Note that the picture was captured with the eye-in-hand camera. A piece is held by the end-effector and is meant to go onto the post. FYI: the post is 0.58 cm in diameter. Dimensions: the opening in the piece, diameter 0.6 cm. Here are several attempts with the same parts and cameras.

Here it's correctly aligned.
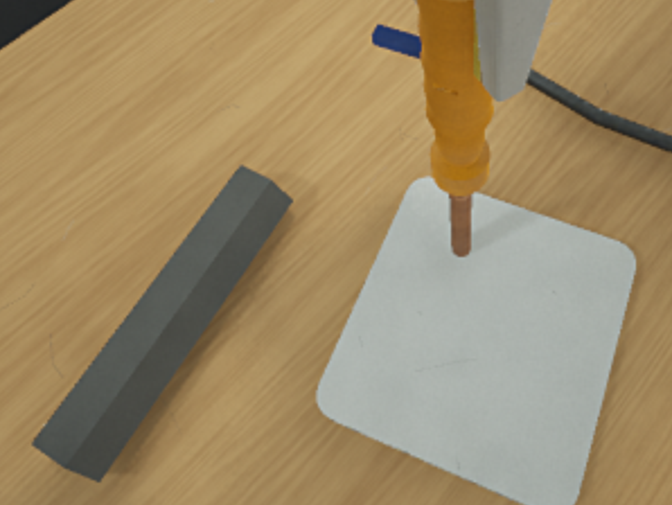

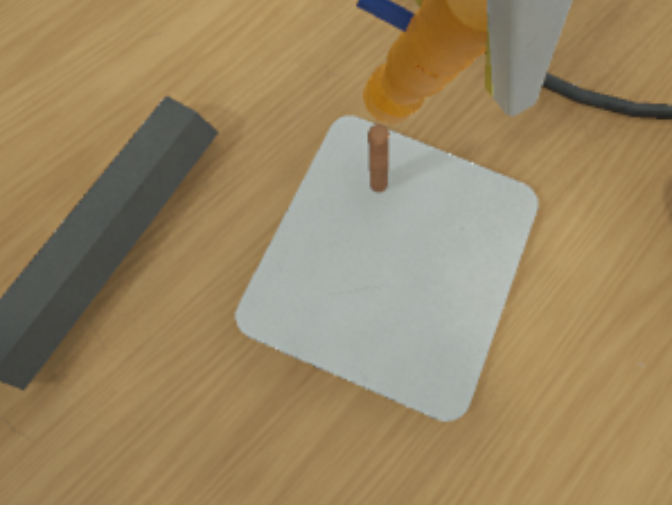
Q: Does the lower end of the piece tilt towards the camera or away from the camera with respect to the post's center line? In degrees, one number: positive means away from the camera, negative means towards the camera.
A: 12
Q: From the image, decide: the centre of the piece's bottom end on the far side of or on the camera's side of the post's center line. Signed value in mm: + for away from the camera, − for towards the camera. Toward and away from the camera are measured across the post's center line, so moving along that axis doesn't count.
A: 2
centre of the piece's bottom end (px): [390, 96]
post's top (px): [378, 133]
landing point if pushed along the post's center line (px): [389, 126]
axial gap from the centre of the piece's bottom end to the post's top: 18 mm

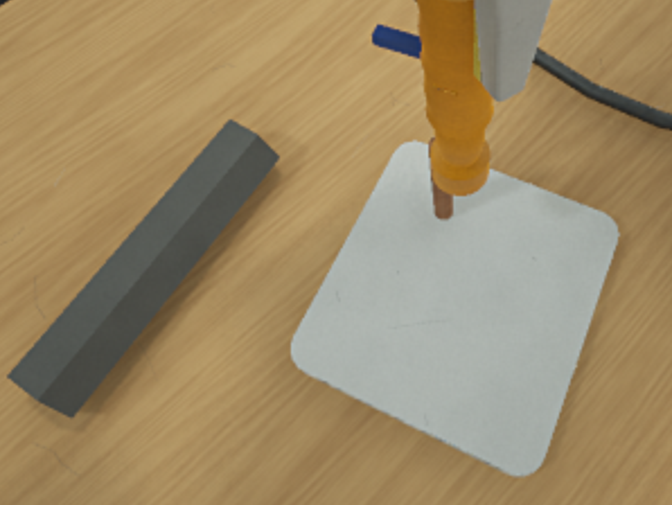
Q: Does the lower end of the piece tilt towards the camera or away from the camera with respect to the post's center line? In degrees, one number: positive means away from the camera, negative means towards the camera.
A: 0
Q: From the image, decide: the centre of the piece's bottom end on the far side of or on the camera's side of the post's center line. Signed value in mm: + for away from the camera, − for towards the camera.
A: -9
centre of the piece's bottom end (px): [460, 170]
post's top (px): [439, 144]
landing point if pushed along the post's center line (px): [460, 178]
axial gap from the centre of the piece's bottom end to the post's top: 4 mm

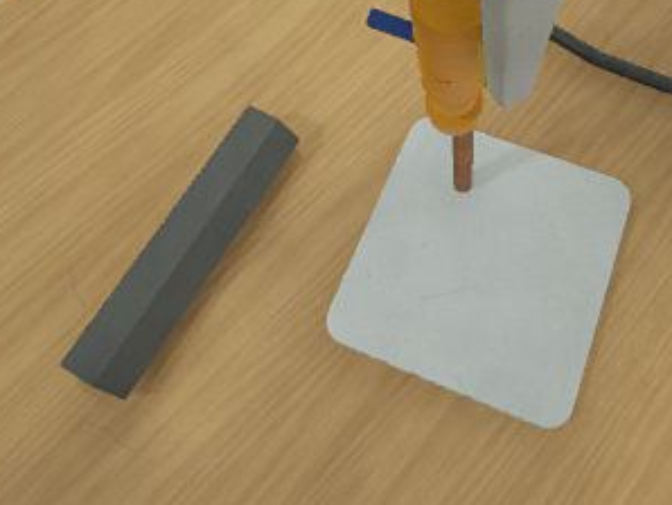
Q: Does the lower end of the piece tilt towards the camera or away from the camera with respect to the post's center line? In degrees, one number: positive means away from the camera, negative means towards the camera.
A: 12
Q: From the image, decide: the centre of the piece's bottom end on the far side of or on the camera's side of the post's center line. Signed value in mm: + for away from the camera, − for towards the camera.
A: 0
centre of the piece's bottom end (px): [454, 109]
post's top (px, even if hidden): [463, 126]
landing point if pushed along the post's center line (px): [454, 126]
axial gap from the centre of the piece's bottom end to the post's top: 10 mm

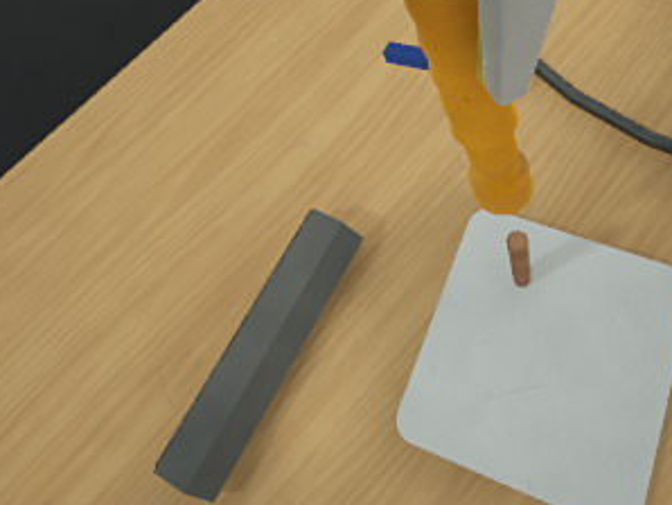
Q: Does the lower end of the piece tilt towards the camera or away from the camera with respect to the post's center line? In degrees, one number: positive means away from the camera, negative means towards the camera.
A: -9
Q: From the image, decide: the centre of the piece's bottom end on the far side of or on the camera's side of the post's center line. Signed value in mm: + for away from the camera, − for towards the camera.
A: 3
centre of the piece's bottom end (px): [503, 189]
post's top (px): [517, 240]
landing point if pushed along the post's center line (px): [510, 229]
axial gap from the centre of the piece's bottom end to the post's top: 29 mm

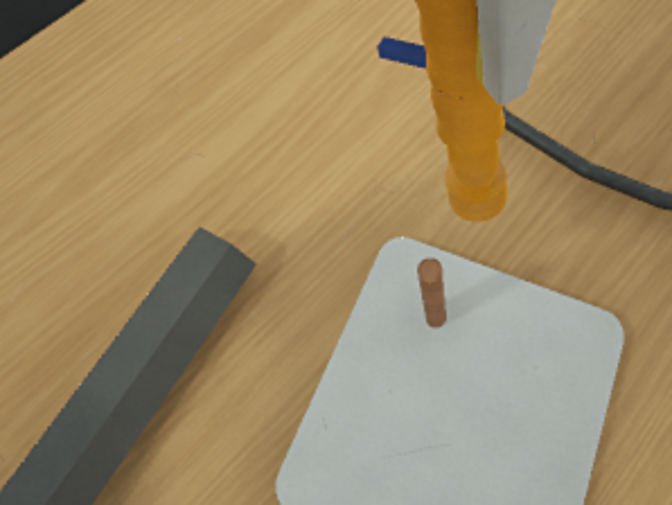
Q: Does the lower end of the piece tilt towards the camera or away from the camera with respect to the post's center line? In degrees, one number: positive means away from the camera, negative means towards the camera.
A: -7
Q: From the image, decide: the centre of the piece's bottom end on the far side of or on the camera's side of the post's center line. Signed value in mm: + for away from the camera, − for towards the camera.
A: 14
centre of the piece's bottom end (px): [477, 196]
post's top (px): [429, 268]
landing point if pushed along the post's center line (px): [477, 208]
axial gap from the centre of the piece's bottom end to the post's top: 7 mm

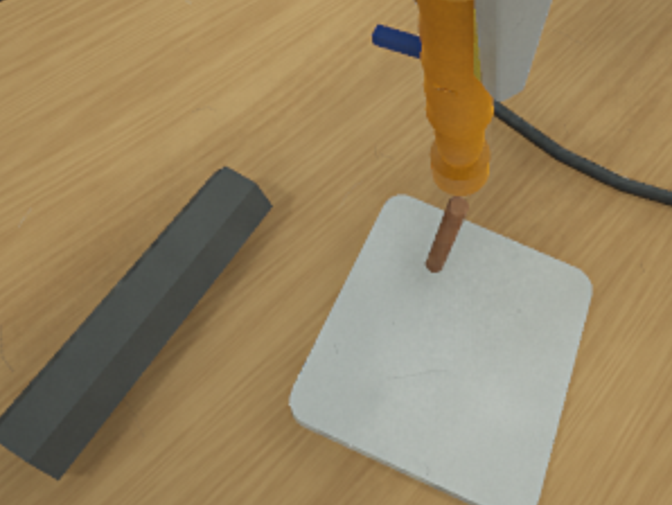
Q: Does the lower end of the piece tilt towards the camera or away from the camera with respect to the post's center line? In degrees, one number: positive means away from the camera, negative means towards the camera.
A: 7
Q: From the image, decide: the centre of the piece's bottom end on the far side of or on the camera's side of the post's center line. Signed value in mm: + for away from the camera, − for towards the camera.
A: -4
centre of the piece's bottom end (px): [460, 170]
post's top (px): [458, 204]
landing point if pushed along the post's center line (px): [444, 213]
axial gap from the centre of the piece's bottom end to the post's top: 23 mm

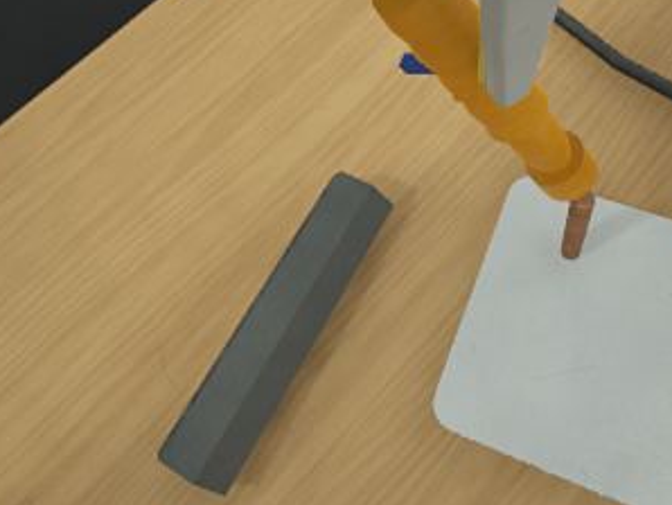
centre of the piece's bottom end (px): [568, 174]
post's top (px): [583, 196]
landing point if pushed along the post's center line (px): [565, 193]
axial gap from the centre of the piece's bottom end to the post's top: 11 mm
